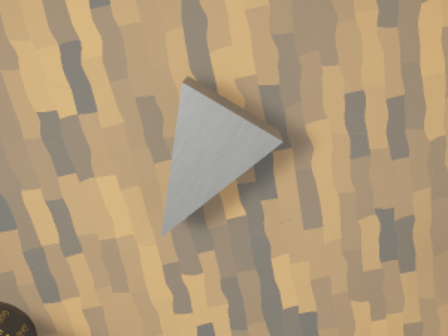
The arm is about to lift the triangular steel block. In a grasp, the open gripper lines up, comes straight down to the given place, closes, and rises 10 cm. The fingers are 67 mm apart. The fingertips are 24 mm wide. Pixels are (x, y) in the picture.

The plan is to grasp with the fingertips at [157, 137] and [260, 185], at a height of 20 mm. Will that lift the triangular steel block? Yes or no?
Yes
